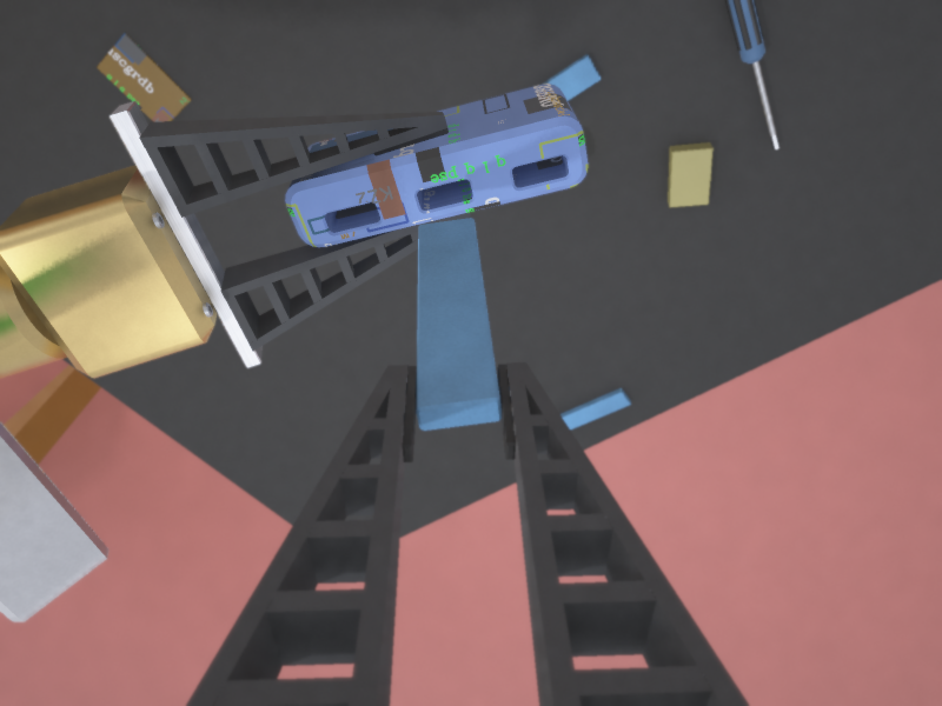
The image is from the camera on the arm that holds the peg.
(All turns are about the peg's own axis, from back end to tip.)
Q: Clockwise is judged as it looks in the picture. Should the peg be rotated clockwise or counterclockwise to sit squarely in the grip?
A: clockwise

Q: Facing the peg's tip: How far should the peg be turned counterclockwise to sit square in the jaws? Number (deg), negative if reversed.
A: +7

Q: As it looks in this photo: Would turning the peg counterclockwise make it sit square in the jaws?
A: no
